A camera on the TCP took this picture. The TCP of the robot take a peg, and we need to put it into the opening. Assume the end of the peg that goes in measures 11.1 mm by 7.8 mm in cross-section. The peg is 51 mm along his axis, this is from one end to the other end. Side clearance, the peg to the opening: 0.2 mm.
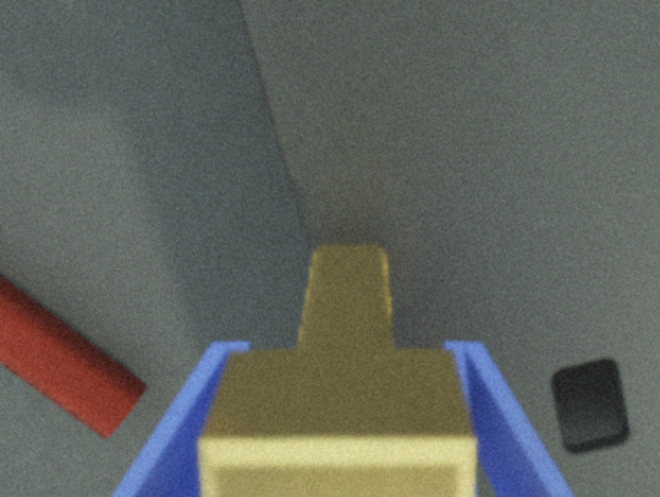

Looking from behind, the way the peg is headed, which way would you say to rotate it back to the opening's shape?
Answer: Counterclockwise.

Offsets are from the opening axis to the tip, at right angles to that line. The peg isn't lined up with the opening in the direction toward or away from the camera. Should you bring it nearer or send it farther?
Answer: Farther

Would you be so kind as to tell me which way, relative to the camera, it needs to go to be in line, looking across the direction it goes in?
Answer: Away from the camera

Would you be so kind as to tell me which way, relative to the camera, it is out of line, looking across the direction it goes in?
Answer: Toward the camera

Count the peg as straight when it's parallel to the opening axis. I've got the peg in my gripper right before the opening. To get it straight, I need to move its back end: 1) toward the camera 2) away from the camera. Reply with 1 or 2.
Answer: 1

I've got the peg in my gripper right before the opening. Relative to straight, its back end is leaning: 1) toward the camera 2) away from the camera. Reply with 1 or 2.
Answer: 2

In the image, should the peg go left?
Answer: No
